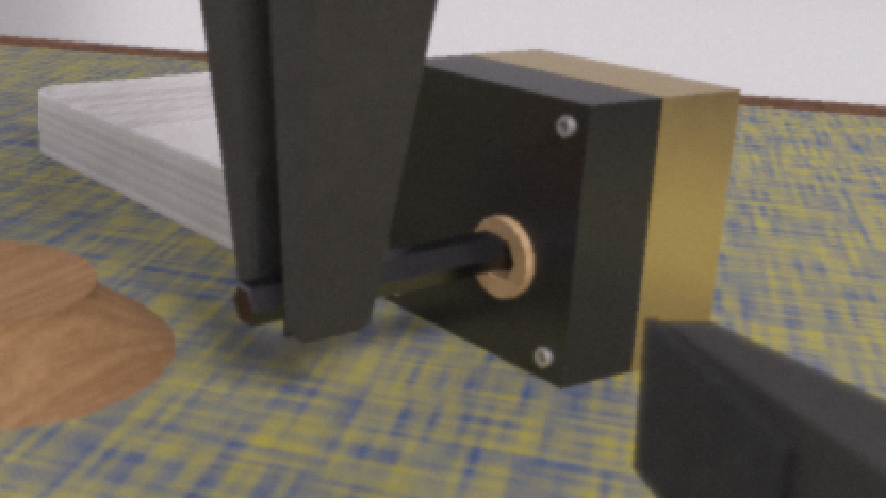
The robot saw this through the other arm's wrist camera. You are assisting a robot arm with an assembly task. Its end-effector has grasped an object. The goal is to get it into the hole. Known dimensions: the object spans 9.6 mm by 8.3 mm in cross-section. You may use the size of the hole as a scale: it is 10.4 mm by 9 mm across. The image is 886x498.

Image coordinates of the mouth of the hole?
(497, 258)
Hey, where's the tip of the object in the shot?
(493, 249)
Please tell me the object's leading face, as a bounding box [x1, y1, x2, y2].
[482, 232, 505, 266]
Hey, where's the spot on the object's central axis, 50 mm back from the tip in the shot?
(303, 291)
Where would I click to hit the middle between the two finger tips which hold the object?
(304, 320)
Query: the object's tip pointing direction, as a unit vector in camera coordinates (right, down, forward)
[0.89, -0.15, 0.43]
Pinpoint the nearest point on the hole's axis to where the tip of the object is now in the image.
(492, 258)
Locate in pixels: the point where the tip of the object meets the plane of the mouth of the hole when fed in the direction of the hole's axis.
(498, 248)
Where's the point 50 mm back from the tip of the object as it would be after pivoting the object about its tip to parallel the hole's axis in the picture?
(309, 281)
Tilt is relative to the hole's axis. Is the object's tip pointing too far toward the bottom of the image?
No
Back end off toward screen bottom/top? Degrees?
Toward screen bottom, 2°
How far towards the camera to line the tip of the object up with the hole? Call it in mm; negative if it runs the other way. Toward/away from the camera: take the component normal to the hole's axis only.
-0.9
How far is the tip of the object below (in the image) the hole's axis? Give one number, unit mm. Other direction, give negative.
-2.0
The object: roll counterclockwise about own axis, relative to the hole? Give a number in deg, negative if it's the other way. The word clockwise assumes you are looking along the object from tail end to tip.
0
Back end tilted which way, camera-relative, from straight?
Away from the camera.
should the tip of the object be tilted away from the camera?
yes
